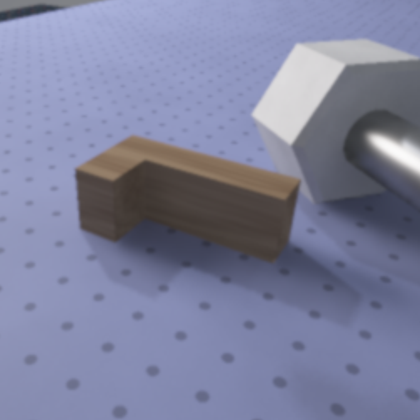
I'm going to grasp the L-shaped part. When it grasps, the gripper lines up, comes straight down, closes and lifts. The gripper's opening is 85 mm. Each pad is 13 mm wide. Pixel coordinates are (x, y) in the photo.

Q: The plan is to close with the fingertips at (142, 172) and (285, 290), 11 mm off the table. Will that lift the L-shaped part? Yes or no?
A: No
